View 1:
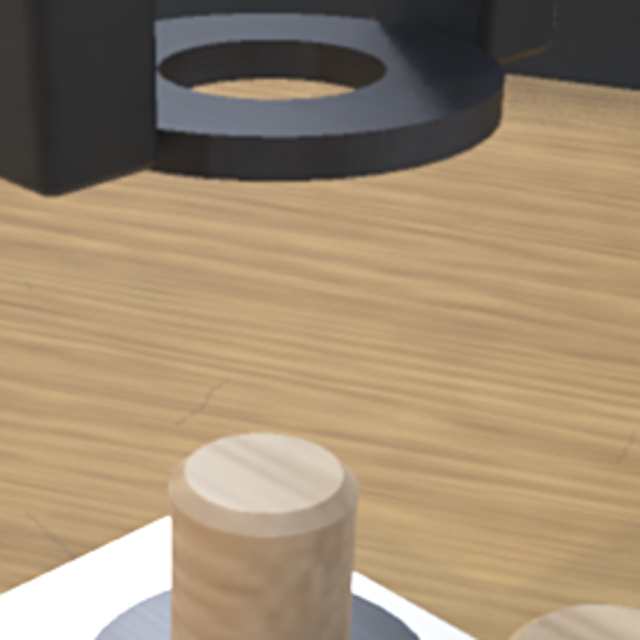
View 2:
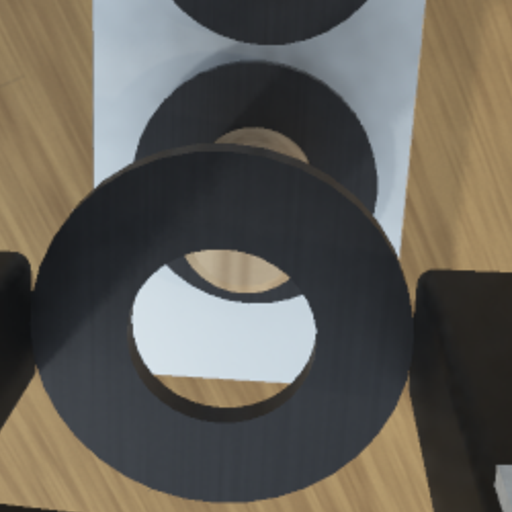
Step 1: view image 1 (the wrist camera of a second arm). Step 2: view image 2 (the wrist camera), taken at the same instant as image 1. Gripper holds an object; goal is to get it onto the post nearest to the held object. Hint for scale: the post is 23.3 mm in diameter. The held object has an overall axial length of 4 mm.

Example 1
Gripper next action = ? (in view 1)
It's lined up and straight, so push it straight on.
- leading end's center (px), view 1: (272, 109)
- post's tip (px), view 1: (264, 471)
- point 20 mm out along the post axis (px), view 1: (268, 319)
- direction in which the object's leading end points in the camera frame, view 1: [-0.01, 0.84, 0.55]
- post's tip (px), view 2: (244, 231)
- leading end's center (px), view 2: (224, 325)
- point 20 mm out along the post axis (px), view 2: (236, 268)
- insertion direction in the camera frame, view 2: [0.02, -0.34, 0.94]
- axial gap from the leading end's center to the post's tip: 43.9 mm
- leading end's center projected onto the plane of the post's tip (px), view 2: (244, 232)
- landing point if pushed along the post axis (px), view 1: (264, 471)
